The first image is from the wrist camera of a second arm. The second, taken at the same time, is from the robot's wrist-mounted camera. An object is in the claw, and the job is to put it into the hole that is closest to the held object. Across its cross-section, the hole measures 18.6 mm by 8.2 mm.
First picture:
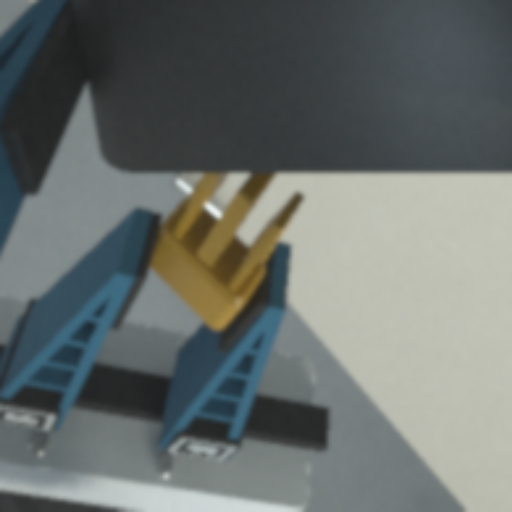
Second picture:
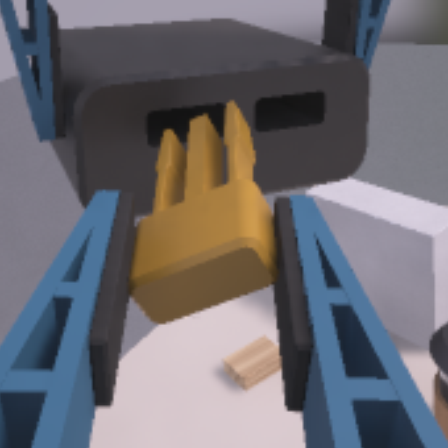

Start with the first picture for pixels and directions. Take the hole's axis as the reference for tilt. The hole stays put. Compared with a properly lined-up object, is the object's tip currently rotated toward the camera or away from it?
The tip is rotated 18° toward the camera.
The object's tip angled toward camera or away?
toward
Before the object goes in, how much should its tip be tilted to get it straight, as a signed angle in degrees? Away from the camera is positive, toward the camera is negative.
+18°
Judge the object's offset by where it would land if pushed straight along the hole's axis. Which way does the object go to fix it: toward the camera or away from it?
Away from the camera, 2 mm.
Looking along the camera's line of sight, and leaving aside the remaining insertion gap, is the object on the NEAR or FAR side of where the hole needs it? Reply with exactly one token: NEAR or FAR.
NEAR
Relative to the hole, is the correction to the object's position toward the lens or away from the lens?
Away from the lens
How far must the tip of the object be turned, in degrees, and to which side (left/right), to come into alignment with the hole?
19 degrees, left
